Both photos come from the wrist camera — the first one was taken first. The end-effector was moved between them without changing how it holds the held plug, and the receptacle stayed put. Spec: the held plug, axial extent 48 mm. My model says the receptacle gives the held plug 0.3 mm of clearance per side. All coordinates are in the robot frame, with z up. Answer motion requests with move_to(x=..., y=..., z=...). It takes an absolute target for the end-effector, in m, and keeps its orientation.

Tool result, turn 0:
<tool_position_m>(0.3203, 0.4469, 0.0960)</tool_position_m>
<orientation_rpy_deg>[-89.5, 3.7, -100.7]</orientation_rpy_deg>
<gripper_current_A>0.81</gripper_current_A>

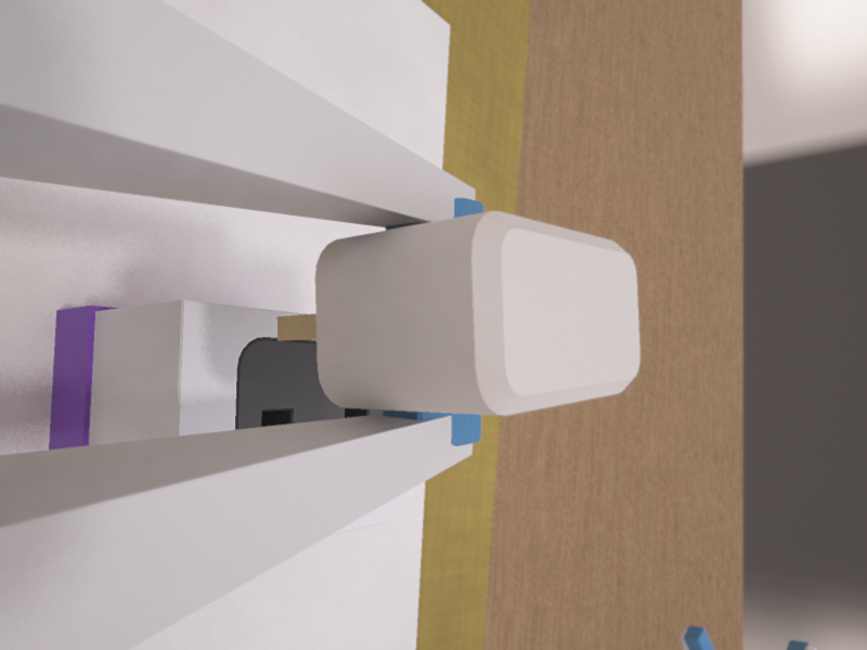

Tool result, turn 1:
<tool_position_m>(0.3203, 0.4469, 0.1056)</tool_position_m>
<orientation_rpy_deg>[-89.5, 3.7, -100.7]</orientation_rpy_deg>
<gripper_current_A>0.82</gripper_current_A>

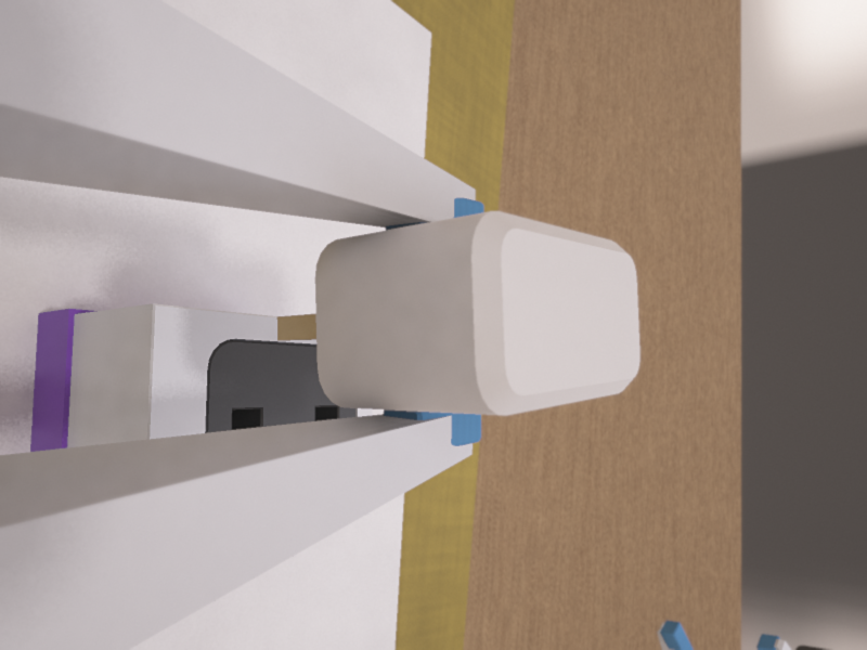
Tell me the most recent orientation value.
[-89.5, 3.7, -100.7]
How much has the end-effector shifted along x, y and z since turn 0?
(0.0000, 0.0000, 0.0096)
